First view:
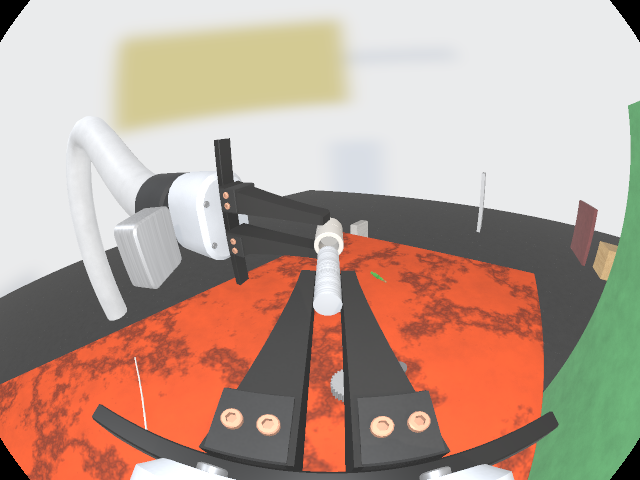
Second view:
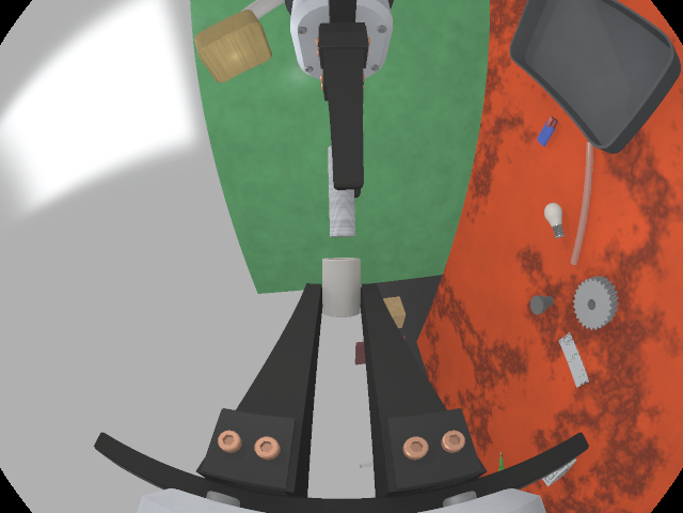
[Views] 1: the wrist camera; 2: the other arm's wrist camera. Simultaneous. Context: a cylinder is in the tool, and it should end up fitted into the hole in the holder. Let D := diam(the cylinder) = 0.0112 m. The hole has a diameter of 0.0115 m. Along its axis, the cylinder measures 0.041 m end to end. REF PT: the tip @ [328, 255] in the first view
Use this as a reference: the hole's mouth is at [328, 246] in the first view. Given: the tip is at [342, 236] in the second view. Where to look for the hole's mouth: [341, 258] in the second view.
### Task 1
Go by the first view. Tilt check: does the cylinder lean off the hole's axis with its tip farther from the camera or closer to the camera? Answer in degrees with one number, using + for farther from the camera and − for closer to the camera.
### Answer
1.8
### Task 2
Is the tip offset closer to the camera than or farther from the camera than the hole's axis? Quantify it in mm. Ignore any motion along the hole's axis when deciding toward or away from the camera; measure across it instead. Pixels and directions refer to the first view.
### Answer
Farther, 0.6 mm
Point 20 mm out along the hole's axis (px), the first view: [327, 264]
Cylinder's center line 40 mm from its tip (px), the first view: [327, 303]
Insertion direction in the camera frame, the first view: [0.06, -0.43, 0.90]
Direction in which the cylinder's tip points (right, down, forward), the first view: [0.04, -0.41, 0.91]
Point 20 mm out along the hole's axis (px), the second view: [341, 212]
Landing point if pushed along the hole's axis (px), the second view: [342, 258]
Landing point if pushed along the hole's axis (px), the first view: [328, 247]
